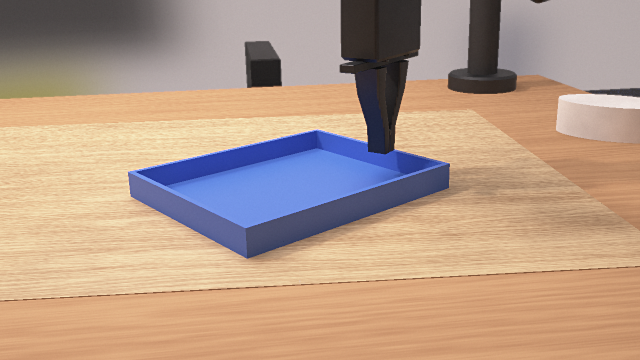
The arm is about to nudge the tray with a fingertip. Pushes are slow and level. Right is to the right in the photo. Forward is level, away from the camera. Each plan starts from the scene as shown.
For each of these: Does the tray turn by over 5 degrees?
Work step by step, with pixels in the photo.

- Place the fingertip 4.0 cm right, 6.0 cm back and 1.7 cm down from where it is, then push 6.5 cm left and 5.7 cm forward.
Center of mass: (289, 186)
Path: (444, 195) to (350, 172)
Looking along the push, its line passes 4.8 cm right of the center of mass.
Pushing on the right turns it counterclockwise.
Answer: Yes.

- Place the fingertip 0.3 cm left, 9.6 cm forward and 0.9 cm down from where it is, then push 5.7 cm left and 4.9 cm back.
Center of mass: (289, 186)
Path: (368, 131) to (305, 147)
Looking along the push, its line passes 4.8 cm right of the center of mass.
Pushing on the right turns it counterclockwise.
Answer: Yes.

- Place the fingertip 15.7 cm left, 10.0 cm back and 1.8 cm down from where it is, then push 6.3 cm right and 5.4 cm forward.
Center of mass: (289, 186)
Path: (155, 223) to (258, 194)
The line of the push goes through the center of mass.
That leaves almost no lever to turn it.
Answer: No.

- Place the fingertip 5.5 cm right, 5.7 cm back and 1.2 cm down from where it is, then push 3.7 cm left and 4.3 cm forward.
Center of mass: (289, 186)
Path: (465, 186) to (406, 170)
Looking along the push, its line passes 7.6 cm right of the center of mass.
Pushing on the right turns it counterclockwise.
Answer: Yes.

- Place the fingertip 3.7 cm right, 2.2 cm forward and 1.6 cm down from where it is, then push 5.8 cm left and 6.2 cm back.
Center of mass: (289, 186)
Path: (423, 161) to (356, 186)
Looking along the push, its line passes 4.6 cm left of the center of mass.
Pushing on the left turns it clockwise.
Answer: Yes.

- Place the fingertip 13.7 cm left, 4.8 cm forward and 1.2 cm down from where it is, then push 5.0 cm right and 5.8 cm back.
Center of mass: (289, 186)
Path: (217, 152) to (270, 171)
Looking along the push, its line passes 0.1 cm right of the center of mass.
That leaves almost no lever to turn it.
Answer: No.

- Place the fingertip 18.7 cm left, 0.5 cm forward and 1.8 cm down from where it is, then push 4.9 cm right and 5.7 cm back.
Center of mass: (289, 186)
Path: (147, 175) to (195, 197)
Looking along the push, its line passes 6.7 cm right of the center of mass.
Pushing on the right turns it counterclockwise.
Answer: Yes.

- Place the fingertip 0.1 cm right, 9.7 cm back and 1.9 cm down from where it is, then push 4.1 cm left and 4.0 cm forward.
Center of mass: (289, 186)
Path: (395, 217) to (332, 198)
Looking along the push, its line passes 0.1 cm right of the center of mass.
That leaves almost no lever to turn it.
Answer: No.
